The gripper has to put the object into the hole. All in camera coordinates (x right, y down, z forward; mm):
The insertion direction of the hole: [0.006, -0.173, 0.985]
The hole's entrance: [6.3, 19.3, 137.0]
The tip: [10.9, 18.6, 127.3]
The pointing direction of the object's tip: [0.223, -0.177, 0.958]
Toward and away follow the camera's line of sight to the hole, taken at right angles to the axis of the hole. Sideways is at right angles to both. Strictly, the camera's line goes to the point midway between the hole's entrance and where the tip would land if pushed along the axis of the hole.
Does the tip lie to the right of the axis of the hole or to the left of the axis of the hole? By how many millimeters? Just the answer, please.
right, 4.9 mm

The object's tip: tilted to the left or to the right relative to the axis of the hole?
right

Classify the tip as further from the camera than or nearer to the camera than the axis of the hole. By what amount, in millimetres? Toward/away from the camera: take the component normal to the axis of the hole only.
nearer, 1.4 mm
